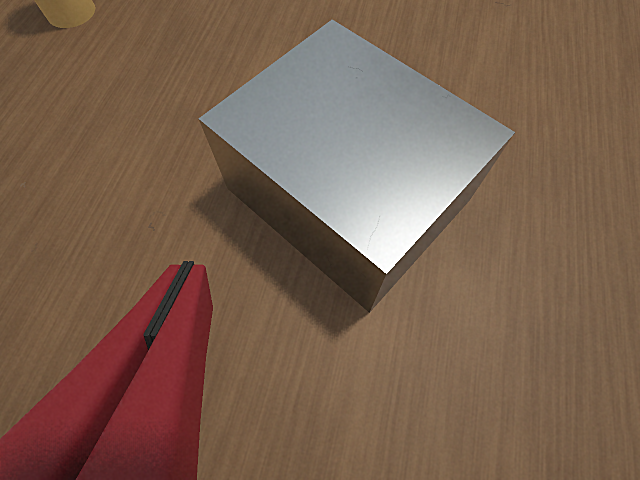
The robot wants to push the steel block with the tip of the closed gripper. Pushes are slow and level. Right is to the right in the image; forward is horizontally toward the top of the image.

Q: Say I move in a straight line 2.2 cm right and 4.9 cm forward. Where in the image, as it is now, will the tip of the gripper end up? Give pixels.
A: (285, 130)

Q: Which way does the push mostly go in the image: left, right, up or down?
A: up

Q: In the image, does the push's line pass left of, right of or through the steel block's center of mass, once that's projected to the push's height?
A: Left of it

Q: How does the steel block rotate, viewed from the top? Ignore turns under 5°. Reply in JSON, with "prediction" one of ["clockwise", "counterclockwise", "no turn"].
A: {"prediction": "clockwise"}

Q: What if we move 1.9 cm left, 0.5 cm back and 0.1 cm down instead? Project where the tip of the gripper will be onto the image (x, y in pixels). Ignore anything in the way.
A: (117, 303)

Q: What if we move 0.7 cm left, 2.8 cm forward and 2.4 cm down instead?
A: (205, 227)

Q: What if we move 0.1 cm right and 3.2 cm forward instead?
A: (211, 178)
